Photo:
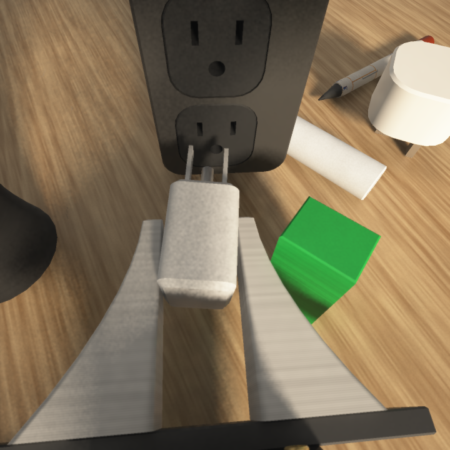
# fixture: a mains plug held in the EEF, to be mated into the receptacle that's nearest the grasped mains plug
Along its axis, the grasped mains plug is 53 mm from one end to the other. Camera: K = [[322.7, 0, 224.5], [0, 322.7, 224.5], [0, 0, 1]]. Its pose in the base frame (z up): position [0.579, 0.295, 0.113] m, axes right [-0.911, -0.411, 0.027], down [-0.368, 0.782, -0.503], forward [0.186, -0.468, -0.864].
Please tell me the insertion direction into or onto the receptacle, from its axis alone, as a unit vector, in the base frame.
[0.48, -0.88, 0.00]
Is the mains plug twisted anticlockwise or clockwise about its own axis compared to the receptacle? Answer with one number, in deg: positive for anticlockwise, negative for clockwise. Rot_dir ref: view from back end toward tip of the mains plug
-3
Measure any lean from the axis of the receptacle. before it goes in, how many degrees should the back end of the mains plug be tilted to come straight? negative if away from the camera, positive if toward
+5°
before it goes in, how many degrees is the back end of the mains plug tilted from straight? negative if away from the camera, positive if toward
-5°
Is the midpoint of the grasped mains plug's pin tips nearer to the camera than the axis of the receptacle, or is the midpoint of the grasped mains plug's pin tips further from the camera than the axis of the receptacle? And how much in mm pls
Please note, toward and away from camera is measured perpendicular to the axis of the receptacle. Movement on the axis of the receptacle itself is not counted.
Further, 1 mm
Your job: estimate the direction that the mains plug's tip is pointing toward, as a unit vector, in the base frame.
[0.37, -0.93, 0.09]
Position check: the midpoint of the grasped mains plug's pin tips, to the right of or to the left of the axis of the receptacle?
Left
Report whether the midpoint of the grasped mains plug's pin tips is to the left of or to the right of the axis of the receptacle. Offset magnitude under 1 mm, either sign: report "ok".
Left
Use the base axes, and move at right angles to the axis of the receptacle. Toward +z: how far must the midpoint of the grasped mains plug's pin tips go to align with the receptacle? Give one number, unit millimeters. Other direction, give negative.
1
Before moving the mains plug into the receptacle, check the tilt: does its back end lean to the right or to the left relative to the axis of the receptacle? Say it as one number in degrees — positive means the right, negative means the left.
-7
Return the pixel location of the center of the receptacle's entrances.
(216, 138)
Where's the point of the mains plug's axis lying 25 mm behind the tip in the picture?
(203, 218)
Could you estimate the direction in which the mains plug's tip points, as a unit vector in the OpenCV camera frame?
[0.05, -0.90, 0.43]
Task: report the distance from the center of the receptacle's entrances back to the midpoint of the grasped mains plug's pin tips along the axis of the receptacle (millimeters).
10 mm
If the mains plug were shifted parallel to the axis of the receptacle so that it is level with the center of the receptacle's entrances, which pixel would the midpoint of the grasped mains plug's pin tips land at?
(207, 140)
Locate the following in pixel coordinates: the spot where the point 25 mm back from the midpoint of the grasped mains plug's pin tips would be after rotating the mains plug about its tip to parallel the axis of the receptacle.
(211, 215)
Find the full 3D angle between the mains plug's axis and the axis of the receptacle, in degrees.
9°
